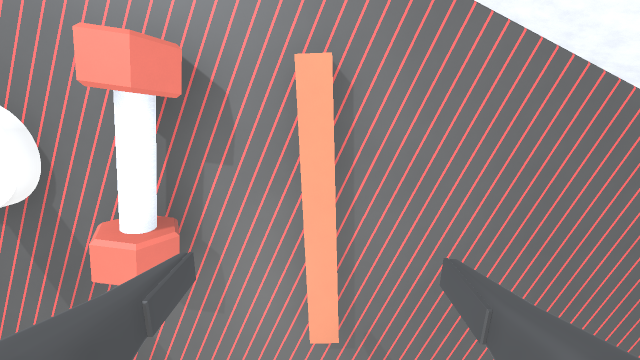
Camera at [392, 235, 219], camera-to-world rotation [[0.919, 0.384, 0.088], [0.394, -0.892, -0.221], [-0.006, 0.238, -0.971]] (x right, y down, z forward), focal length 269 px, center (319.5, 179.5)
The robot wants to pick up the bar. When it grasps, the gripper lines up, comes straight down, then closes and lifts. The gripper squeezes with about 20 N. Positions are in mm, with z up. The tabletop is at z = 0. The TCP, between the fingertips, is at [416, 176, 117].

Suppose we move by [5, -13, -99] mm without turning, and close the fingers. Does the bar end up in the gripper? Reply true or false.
true

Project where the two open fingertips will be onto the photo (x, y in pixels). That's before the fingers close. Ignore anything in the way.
[253, 213] and [385, 216]

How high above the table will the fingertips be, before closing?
18 mm

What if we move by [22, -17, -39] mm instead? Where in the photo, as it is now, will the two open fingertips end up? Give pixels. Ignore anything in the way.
[253, 266] and [431, 270]

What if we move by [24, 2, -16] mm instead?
[258, 262] and [471, 267]

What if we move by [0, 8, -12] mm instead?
[212, 236] and [438, 241]
